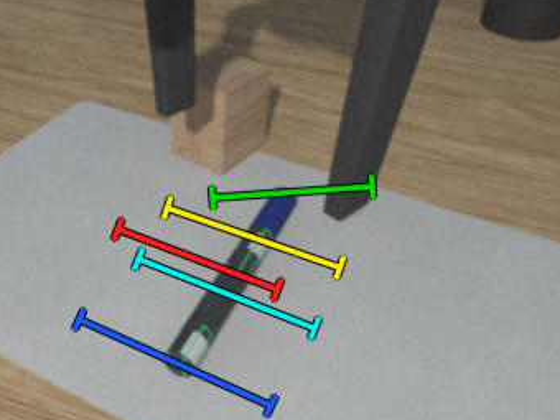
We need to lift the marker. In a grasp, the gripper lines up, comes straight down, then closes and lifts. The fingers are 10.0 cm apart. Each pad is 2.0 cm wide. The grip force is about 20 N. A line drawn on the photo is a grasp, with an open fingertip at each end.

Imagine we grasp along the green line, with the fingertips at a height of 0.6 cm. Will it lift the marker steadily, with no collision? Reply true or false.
false
